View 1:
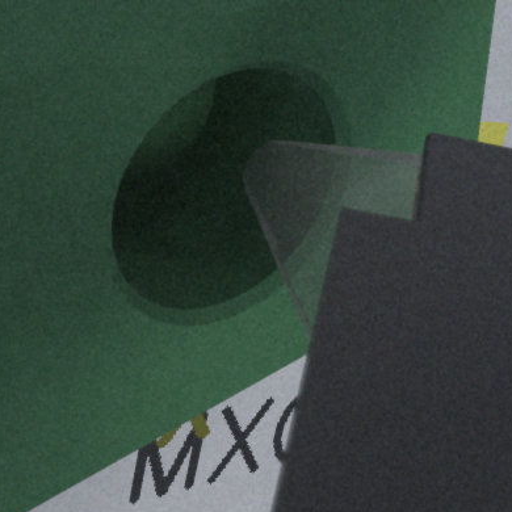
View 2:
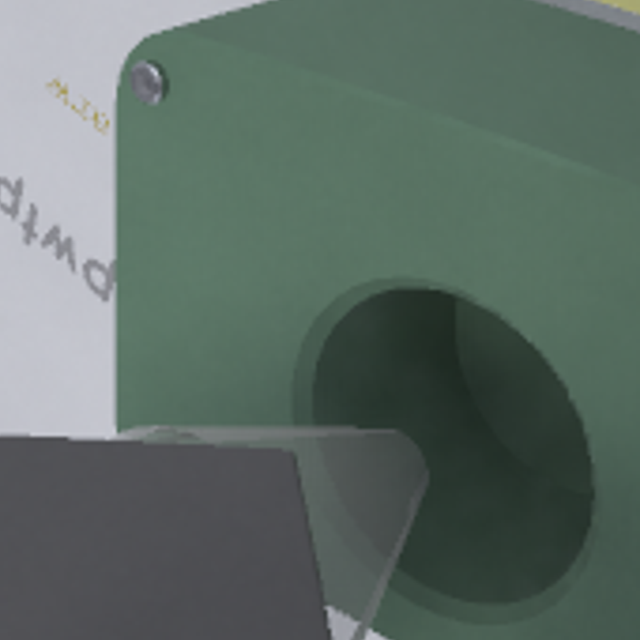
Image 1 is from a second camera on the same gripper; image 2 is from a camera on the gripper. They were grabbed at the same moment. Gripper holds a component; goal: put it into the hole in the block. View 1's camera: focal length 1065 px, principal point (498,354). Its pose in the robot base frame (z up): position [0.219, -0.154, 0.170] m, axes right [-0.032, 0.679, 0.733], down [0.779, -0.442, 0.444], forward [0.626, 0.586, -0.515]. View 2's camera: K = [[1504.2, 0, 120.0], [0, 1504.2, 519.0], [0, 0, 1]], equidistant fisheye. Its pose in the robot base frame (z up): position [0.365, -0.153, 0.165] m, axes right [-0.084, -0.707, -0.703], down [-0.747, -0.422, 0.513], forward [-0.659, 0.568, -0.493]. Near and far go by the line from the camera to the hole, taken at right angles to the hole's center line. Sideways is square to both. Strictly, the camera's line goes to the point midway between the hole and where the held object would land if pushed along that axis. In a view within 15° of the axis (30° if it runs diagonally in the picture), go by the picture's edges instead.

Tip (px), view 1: (268,168)
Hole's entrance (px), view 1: (239,200)
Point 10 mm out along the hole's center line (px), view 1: (296,244)
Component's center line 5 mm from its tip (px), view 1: (297,189)
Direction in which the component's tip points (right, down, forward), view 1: [-0.72, -0.54, 0.43]
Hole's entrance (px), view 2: (436,457)
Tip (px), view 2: (395,465)
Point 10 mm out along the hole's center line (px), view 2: (368,503)
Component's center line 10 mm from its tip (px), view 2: (327,511)
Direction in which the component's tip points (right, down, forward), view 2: [0.71, -0.42, 0.57]
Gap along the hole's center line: 0.2 mm
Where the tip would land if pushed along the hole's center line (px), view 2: (396,464)
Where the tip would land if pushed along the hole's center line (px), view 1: (267,168)
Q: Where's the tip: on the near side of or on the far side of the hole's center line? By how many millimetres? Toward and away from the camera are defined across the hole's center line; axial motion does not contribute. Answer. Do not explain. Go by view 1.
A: 0.5 mm to the far side
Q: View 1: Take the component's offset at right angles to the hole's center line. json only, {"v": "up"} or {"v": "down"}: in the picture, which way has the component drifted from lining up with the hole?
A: {"v": "up"}
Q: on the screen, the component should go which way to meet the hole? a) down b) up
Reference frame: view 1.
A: a
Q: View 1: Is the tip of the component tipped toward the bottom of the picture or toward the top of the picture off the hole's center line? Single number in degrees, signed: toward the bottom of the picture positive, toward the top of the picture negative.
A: 0.0
